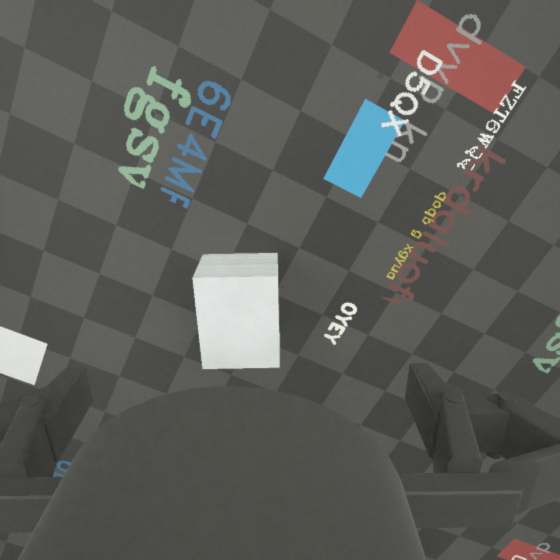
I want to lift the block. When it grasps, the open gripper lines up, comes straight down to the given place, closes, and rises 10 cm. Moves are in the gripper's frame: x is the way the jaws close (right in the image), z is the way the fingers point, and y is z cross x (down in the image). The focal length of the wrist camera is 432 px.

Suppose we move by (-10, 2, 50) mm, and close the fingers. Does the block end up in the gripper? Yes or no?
Yes

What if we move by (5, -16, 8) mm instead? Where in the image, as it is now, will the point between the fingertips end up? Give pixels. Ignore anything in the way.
(262, 326)

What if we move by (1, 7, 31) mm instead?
(256, 348)

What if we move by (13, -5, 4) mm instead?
(288, 363)

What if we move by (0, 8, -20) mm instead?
(245, 446)

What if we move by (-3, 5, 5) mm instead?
(242, 384)

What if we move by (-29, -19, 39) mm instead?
(178, 283)

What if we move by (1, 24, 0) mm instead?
(254, 436)
